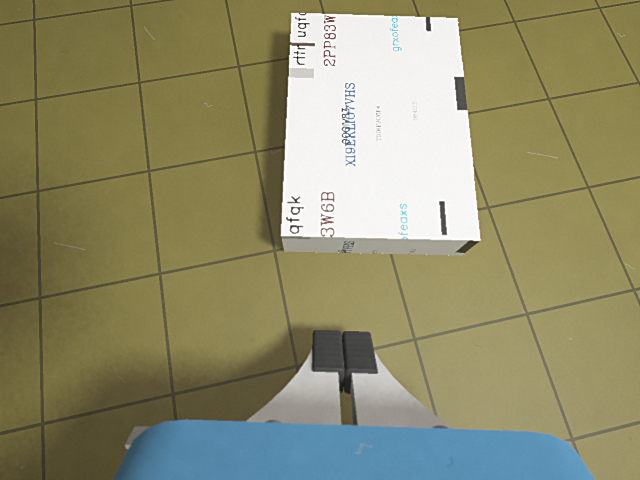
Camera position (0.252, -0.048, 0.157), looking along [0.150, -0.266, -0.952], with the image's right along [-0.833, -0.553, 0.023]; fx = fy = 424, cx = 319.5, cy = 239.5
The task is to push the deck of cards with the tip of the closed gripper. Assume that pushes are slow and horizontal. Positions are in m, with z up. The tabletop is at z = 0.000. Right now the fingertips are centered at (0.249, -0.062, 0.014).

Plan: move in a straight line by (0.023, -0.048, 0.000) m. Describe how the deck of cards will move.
It slides along with almost no turn.
